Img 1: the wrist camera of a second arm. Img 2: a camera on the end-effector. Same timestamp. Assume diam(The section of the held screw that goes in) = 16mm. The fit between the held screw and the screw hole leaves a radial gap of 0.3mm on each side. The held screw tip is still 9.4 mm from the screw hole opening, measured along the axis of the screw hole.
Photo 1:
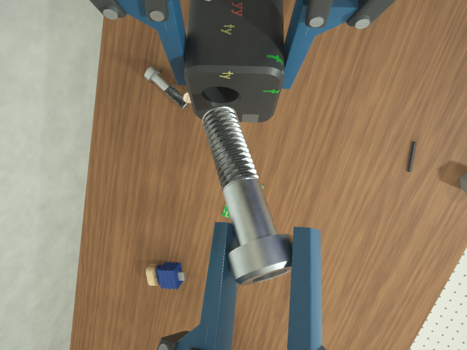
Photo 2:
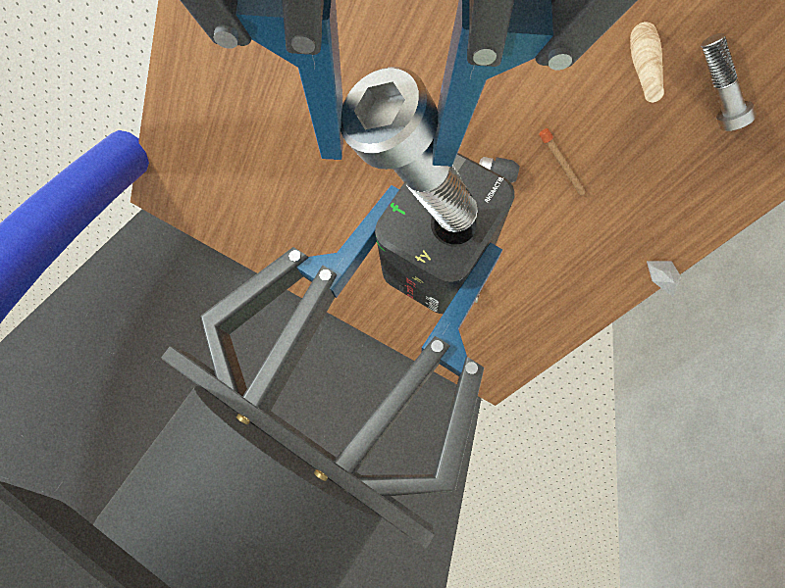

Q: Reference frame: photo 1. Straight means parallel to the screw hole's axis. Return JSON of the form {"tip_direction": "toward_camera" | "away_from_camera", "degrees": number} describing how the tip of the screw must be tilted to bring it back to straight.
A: {"tip_direction": "toward_camera", "degrees": 13}

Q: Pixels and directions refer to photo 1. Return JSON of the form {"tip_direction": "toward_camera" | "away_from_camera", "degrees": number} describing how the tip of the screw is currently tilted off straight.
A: {"tip_direction": "away_from_camera", "degrees": 13}

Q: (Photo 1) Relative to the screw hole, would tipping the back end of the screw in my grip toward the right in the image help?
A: No
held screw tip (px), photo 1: [218, 116]
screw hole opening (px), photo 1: [219, 97]
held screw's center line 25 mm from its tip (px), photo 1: [234, 164]
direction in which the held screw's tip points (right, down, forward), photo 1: [-0.27, -0.86, 0.43]
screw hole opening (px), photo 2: [455, 223]
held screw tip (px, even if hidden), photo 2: [457, 213]
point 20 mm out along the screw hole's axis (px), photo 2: [459, 200]
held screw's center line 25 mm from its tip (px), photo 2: [436, 184]
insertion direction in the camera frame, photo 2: [0.04, 0.28, 0.96]
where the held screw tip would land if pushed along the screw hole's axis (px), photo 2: [455, 223]
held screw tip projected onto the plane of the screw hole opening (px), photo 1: [219, 97]

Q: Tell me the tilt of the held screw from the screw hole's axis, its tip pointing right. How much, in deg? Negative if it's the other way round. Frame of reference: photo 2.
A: 20

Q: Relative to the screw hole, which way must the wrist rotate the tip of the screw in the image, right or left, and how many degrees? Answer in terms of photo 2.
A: Left, 20 degrees
